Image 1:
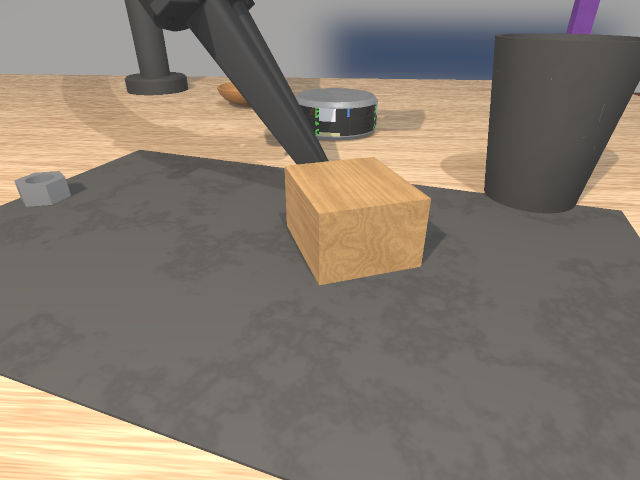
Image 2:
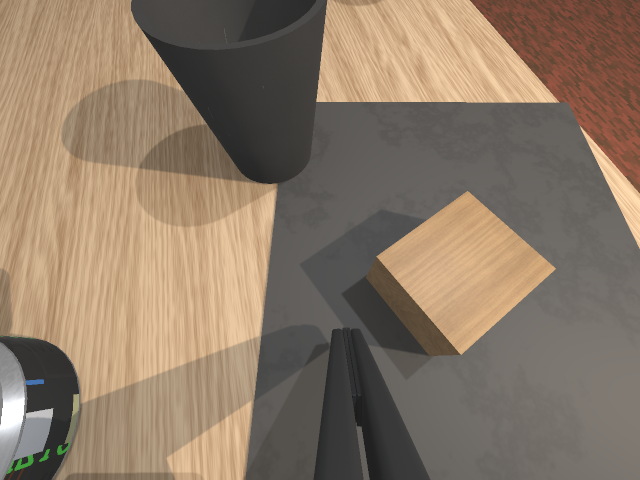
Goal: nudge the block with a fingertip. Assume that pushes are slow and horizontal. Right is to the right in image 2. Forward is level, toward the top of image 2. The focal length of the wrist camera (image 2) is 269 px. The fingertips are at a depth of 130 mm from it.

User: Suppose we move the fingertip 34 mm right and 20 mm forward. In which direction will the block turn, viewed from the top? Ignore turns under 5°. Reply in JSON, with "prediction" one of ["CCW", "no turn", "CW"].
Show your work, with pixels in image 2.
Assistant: The push goes from [346, 339] to [411, 297].
In image 2, it goes mostly right.
The center of mass is at [448, 273].
The push's line passes through the center of mass.
Pushing right, through the center of mass, slides it with almost no turn.
Answer: {"prediction": "no turn"}
